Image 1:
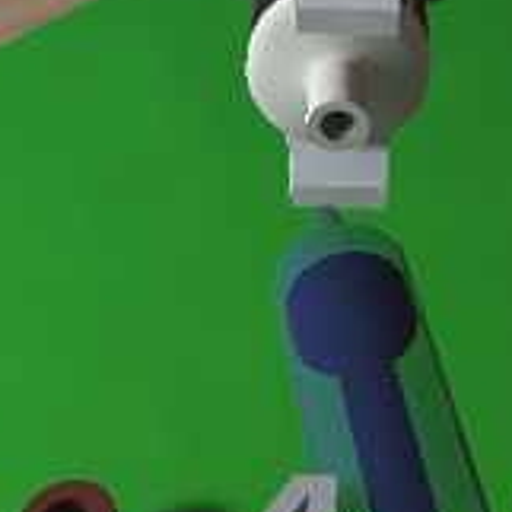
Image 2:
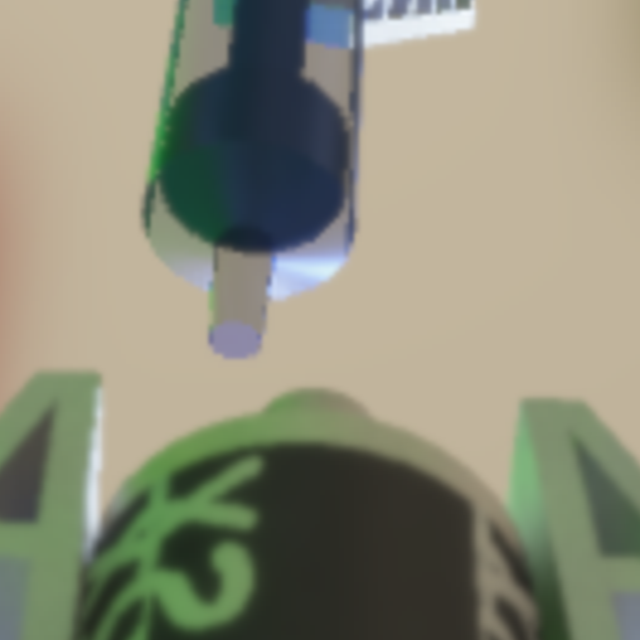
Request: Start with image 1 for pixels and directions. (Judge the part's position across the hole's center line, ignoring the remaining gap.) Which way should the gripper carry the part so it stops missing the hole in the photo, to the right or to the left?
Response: It should carry it to the right.

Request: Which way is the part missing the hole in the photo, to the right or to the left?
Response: It's missing it to the left.

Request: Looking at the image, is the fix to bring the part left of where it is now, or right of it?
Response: The fix is to bring it right.

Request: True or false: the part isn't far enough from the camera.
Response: False

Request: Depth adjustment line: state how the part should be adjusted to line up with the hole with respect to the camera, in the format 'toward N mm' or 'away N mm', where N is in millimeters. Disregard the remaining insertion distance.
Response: toward 6.3 mm

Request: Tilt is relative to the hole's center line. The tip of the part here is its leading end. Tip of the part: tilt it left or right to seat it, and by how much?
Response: Right by 10°

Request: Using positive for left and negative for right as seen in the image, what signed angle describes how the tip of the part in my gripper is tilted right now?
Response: 10°

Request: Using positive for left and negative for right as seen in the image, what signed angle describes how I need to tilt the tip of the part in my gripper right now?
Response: -10°
